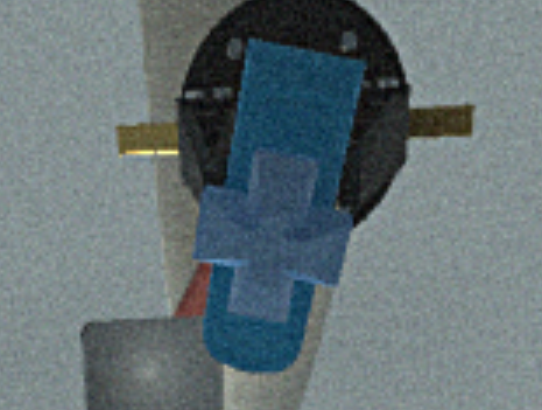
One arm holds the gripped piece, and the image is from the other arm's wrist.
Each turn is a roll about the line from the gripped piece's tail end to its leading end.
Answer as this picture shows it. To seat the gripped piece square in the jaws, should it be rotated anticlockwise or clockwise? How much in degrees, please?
13° anticlockwise
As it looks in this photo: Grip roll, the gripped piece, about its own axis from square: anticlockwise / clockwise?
Clockwise
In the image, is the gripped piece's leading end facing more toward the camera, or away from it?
Toward
